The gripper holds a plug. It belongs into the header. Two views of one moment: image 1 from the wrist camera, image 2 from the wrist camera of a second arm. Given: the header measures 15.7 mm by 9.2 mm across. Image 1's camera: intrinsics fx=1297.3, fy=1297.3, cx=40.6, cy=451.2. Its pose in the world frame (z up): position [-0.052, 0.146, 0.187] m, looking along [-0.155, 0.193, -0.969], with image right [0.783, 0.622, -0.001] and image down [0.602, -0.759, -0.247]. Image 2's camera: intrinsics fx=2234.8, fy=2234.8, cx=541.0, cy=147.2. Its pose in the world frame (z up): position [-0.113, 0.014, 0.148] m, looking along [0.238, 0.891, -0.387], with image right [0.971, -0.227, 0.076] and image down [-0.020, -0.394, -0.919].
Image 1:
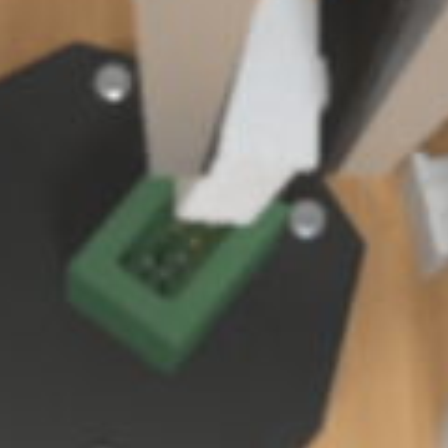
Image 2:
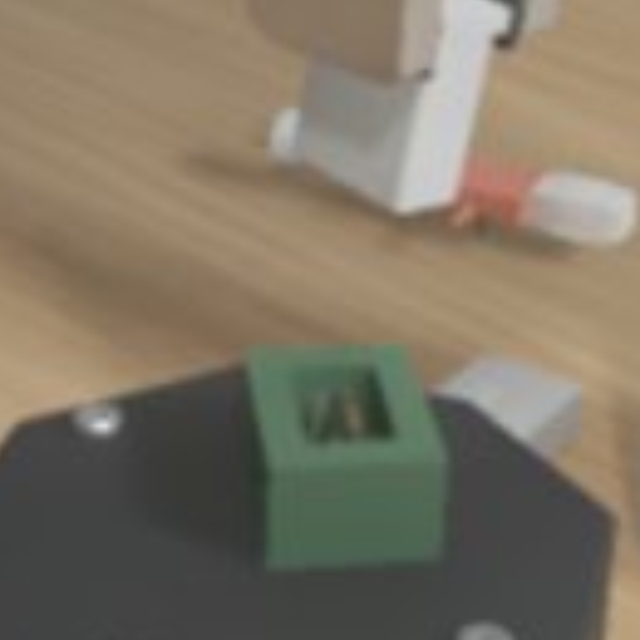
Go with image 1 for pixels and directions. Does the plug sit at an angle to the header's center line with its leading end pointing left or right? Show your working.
Leading end at (214, 155)
10 mm back along its center line: (240, 117)
If it were straight, that would be at (227, 108)
The difference has a component of 14.6 px right
At about 10.08 px/mm, that's 14.6 / 10.08 = 1.4 mm
Its top leans asin(1.4 / 10) = 8° that way, so its leading end points left
Answer: left
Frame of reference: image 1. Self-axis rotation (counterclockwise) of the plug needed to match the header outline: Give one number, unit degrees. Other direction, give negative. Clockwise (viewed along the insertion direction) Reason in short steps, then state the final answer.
Across its leading end, its midline runs from (176, 151) to (253, 158)
Matched to the header, that would run from (184, 130) to (245, 180)
So it's rolled about 37° counterclockwise
Answer: -37
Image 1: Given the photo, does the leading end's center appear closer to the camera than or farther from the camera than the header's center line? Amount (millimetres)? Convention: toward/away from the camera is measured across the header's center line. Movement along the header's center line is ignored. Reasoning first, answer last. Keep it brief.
Image 1: leading end at (214, 155), header at (179, 237)
Image 2: leading end at (371, 177), header at (341, 403)
Let g be the gap along the axis, d the offset away from image 1's camera, and s the offset to the right in image 1
s ≈ 1.5 mm
In image 1 it looks 9.3 mm out along the axis: 0.41 g + 0.91 d - 0.01 s = 9.3
In image 2 it looks 21.7 mm out along the axis: 0.87 g + 0.41 d + 0.27 s = 21.7
Solving: g = 25.0 mm, d = -1.0 mm
Answer: 1.0 mm closer
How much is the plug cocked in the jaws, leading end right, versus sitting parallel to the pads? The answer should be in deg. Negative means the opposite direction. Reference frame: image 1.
-7
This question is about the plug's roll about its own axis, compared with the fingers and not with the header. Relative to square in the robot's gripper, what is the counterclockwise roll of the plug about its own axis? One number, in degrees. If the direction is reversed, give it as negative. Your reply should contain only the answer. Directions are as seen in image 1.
-2
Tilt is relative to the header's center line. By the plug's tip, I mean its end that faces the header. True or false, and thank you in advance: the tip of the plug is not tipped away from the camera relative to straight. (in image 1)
False
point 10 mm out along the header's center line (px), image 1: (188, 203)
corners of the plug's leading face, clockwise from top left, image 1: (177, 85), (254, 92), (252, 225), (174, 219)
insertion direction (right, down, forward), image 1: [0.00, 0.25, 0.97]
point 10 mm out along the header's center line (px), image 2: (345, 314)
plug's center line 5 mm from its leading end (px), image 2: (381, 130)
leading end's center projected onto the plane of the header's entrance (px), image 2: (359, 404)
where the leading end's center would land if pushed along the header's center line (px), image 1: (189, 248)
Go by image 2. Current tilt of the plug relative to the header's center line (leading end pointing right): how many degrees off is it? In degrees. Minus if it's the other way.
-9
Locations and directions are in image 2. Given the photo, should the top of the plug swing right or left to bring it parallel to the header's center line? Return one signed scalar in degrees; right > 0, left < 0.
-9
